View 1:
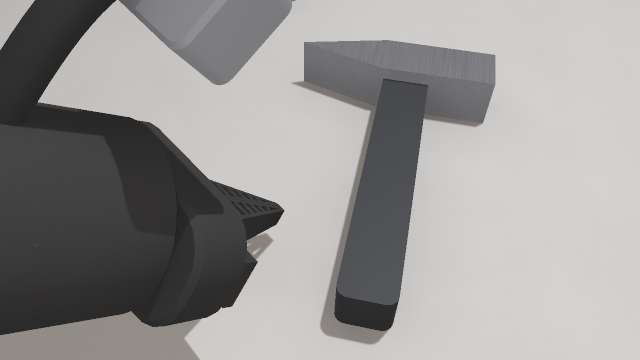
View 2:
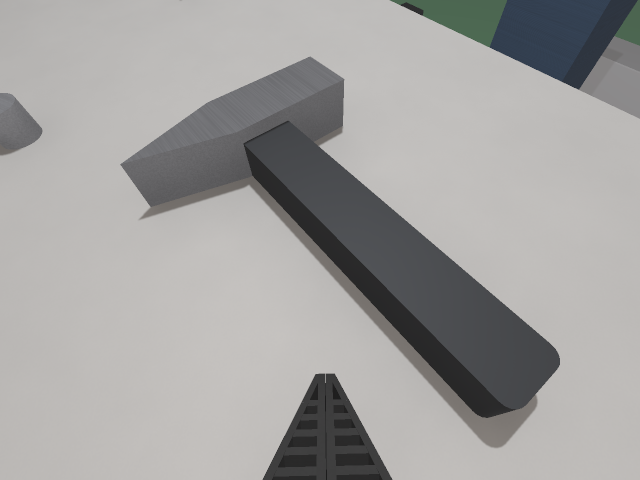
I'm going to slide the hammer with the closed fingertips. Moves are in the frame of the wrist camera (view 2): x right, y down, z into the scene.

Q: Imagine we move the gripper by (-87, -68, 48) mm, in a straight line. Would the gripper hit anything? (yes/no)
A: no

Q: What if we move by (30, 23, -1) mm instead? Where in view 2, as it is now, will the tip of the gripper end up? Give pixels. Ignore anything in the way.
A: (415, 455)

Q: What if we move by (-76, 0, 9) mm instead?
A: (116, 374)

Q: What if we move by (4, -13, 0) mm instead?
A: (337, 344)

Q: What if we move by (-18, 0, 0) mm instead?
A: (271, 384)
